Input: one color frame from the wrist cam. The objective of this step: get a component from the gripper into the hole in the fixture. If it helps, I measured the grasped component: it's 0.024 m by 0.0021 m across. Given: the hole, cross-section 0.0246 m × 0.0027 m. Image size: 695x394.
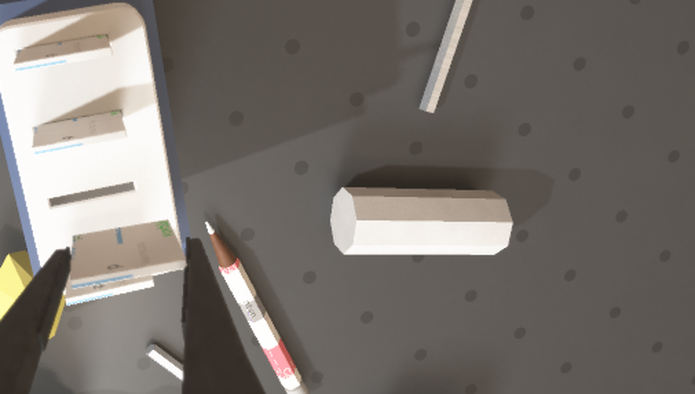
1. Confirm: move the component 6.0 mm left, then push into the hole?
Not yet. Swing the component's back end 7 degrees farther from the camera, pivoting on its leading end. Twist it 2 degrees counterclockwise, as seen from its back end. Then make that move, and slide it straight in.
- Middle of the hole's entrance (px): (92, 194)
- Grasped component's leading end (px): (121, 231)
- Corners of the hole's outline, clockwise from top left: (49, 198), (134, 181), (135, 190), (50, 207)
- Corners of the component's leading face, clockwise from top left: (72, 235), (168, 218), (169, 226), (73, 243)
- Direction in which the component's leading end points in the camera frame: [-0.16, -0.14, 0.98]
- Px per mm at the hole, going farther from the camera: 3.3
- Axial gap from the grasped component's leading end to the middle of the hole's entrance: 29.9 mm
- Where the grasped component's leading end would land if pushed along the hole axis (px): (113, 189)
